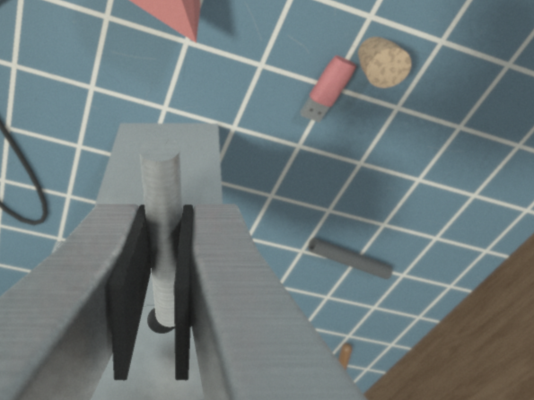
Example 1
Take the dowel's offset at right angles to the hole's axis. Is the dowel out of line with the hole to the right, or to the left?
right
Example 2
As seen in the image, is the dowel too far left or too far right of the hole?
Too far right
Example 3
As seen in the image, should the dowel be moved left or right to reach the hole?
Left
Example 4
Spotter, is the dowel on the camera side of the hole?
Yes
